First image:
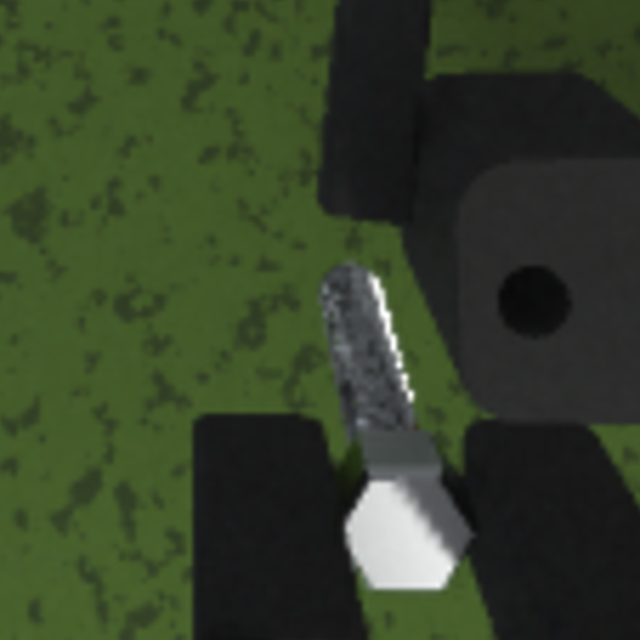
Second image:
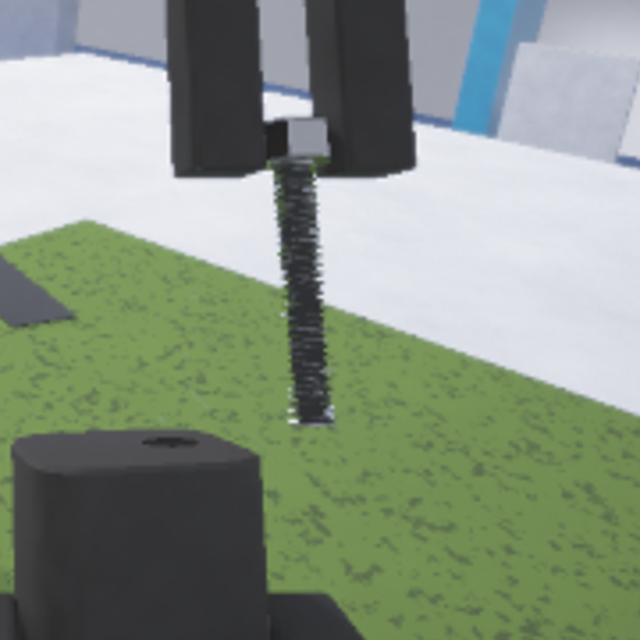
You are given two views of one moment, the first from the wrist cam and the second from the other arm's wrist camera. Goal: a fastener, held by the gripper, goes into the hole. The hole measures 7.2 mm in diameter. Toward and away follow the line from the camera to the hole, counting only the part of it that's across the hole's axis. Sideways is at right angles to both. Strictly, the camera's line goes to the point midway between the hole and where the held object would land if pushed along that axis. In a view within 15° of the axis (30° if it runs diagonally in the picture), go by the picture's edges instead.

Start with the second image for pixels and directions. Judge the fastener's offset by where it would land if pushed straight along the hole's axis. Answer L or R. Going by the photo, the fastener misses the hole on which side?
R
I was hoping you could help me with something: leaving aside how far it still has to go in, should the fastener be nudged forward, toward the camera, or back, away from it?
forward
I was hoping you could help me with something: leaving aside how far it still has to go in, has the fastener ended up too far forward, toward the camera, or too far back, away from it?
back
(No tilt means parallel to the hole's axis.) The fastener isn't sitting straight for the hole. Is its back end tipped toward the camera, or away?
Away
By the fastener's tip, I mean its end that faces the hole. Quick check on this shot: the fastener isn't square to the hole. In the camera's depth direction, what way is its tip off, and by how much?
Toward the camera, 4.1°
